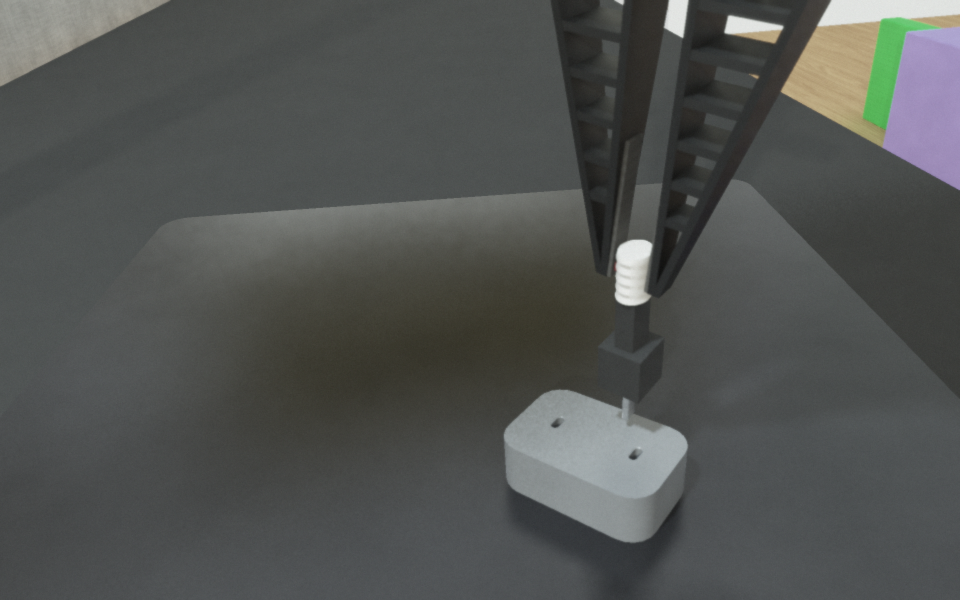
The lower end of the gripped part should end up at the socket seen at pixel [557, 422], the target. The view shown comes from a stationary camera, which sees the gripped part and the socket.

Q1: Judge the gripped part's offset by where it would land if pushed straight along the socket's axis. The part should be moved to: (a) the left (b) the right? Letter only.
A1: a
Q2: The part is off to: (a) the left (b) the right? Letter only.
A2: b
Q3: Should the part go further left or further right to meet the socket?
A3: left
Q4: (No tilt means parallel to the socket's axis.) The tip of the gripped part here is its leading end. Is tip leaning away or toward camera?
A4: away
